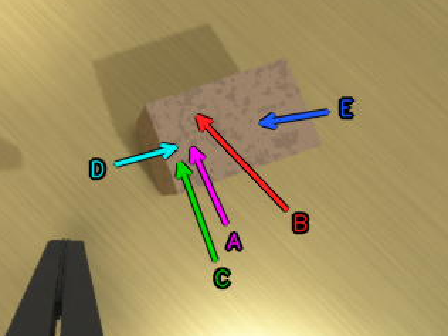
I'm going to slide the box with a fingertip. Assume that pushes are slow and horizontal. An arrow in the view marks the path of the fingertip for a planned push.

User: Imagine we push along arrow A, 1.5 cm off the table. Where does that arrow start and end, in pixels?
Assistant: From (225, 223) to (192, 149)

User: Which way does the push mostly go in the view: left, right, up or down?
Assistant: up

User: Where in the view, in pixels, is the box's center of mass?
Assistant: (218, 132)

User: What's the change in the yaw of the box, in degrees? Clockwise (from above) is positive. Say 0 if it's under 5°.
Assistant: 25
